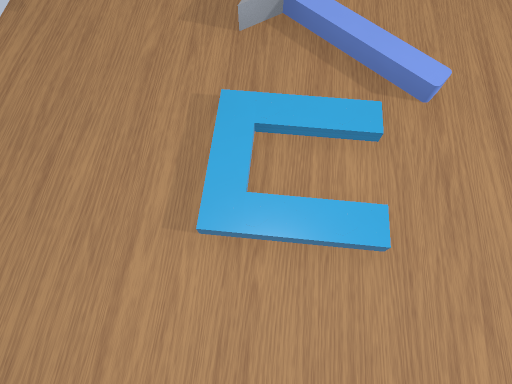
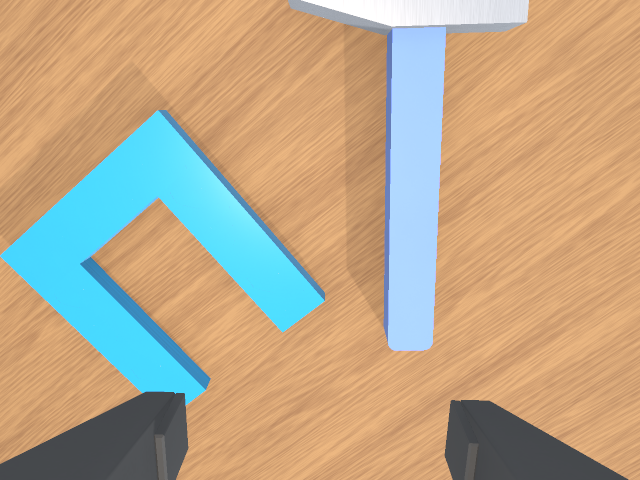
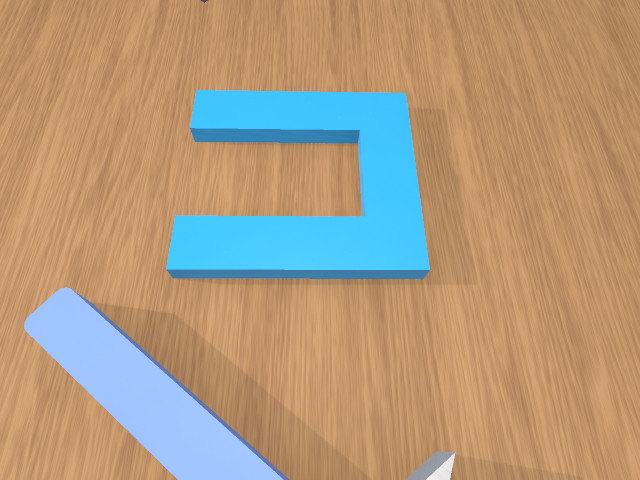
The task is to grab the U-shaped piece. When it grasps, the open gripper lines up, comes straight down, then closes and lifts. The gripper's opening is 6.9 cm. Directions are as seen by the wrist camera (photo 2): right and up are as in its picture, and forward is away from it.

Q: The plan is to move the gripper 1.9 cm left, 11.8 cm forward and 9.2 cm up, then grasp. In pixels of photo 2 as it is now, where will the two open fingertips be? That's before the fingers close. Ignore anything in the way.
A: (213, 155) and (347, 158)

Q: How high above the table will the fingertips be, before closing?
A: 0.3 cm

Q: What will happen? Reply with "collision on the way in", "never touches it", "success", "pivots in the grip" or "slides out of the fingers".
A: collision on the way in

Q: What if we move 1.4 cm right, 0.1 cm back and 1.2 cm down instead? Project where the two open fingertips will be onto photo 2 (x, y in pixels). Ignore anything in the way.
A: (238, 466) and (500, 473)
